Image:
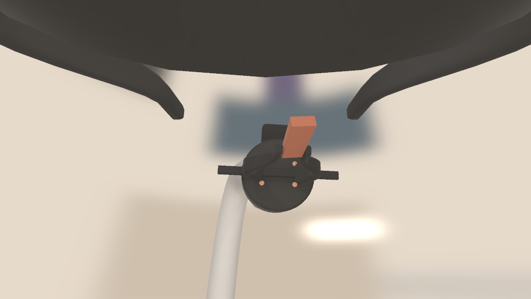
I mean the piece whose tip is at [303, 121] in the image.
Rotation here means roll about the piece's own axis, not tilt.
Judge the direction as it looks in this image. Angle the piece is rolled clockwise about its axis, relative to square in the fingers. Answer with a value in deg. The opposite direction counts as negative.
-7
